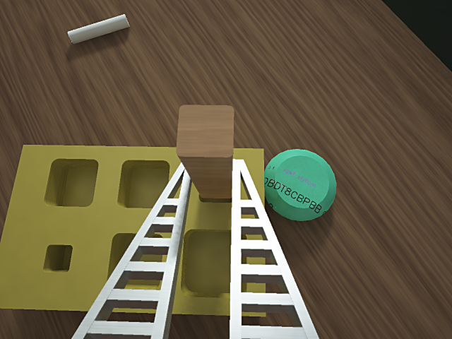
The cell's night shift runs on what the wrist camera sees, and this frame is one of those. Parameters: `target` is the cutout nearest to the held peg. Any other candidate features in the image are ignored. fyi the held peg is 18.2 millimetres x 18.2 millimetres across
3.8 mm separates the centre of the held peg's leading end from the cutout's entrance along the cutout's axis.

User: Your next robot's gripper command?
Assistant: It's lined up and straight, so push it straight in.
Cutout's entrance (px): (217, 185)
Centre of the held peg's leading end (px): (216, 182)
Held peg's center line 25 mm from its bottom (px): (214, 170)
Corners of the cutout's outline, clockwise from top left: (200, 167), (235, 168), (234, 202), (198, 202)
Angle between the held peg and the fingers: 60°
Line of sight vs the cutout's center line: 13°
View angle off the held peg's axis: 14°
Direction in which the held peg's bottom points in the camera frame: [0.02, 0.28, 0.96]
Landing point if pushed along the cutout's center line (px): (217, 184)
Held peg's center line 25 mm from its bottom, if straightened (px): (214, 170)
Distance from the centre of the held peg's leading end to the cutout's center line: 0.5 mm
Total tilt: 0°
